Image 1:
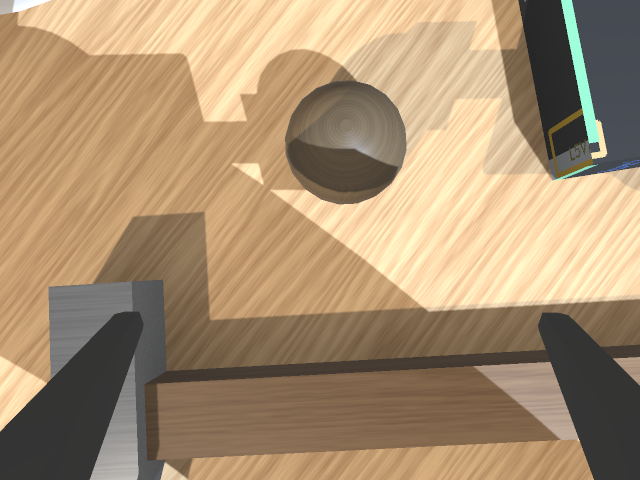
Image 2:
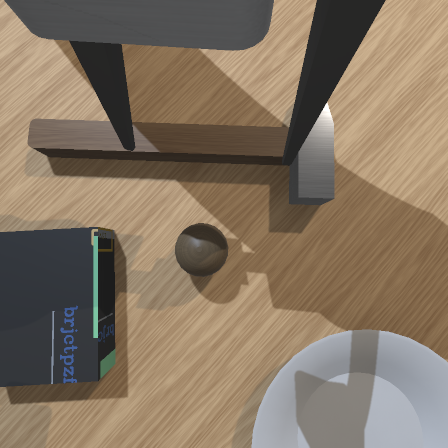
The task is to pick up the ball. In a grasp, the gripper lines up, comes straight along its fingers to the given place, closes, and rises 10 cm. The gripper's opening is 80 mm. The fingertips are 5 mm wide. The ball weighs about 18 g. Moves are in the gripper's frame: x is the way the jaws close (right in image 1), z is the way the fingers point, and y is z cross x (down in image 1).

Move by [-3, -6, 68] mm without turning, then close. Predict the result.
It's held firmly, and lifts cleanly.
